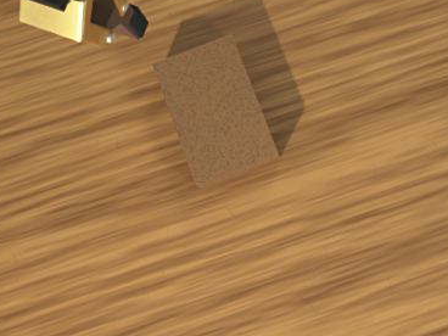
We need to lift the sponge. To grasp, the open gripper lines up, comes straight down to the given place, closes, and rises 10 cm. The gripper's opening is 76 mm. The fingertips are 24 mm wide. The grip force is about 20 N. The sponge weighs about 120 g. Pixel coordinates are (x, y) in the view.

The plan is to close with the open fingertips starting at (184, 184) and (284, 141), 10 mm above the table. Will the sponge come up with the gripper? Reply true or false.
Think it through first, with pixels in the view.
Way in: clear.
The fingers overlap it by 16 mm from their tips.
Width at the pads: 60 mm
Once gripped, the pads press on it head-on.
Weight: about 120 g
Center of mass: (216, 111), 40 mm horizontally from the middle of where it's gripped
The pads can hold that.
Answer: true
